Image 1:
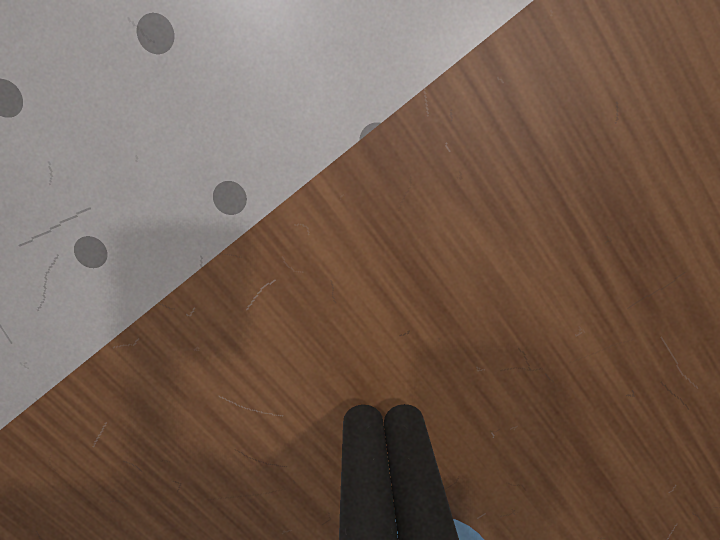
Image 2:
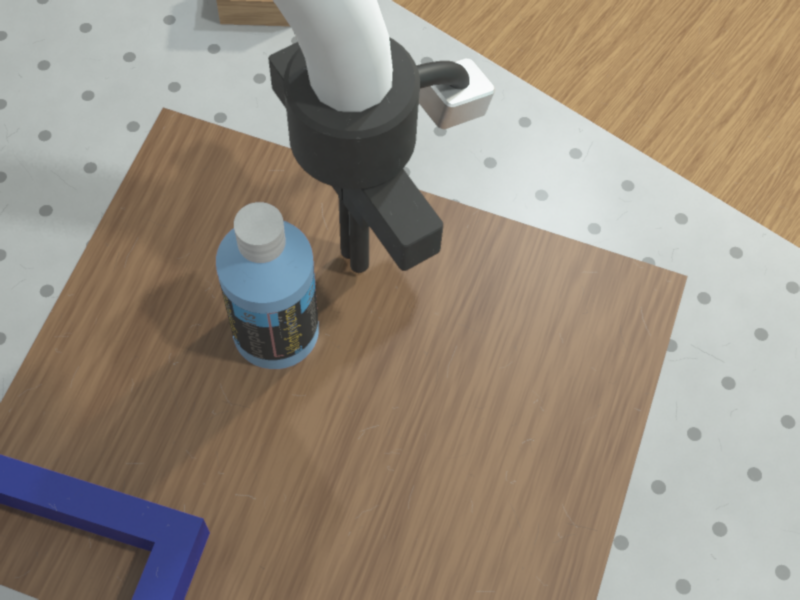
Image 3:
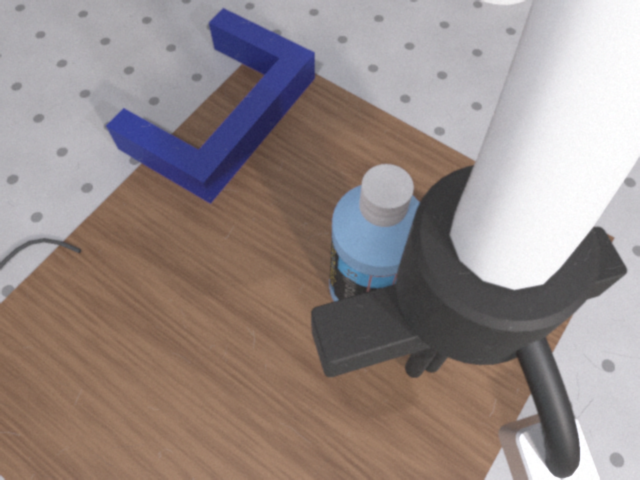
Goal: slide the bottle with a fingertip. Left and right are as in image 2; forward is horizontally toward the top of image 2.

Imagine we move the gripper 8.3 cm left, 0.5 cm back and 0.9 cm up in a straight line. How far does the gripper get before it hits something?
About 4.5 cm
